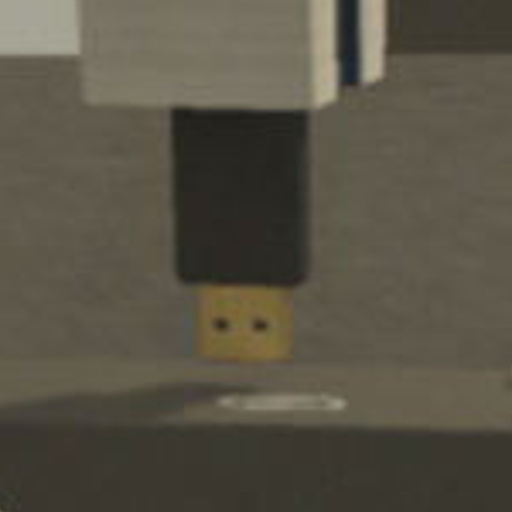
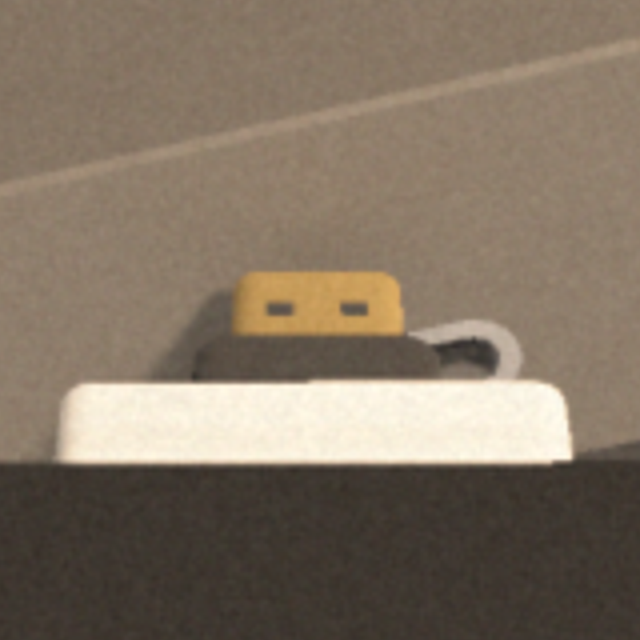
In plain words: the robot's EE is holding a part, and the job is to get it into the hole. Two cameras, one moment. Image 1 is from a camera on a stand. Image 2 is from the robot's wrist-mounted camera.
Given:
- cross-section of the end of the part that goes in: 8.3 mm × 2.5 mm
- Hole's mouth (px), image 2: (416, 371)
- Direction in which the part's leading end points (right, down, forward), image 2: [-0.01, -0.67, 0.74]
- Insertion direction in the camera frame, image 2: [-0.05, -0.68, 0.73]
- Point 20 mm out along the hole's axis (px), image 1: (284, 173)
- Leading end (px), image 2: (317, 289)
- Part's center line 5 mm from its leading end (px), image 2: (317, 351)
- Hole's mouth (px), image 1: (281, 403)
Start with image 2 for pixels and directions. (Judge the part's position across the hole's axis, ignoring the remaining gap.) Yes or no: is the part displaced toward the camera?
Yes
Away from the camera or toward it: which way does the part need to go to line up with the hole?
away
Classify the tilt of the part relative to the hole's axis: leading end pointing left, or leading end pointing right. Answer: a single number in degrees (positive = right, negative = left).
2
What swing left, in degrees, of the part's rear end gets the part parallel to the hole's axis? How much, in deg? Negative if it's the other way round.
-2
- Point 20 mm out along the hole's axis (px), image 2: (443, 639)
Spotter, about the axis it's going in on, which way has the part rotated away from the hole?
Clockwise
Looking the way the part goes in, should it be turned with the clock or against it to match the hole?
Against it
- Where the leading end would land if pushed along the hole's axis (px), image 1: (245, 382)
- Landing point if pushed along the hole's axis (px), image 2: (315, 264)
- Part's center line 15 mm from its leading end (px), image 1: (241, 191)
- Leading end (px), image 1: (245, 359)
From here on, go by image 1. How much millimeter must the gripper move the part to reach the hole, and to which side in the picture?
3.2 mm to the right
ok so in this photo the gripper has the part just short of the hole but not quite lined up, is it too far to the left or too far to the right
too far to the left
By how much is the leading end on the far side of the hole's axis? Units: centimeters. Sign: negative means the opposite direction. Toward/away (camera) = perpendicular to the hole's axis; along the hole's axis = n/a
0.82
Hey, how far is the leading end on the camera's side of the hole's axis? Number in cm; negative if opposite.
-0.82
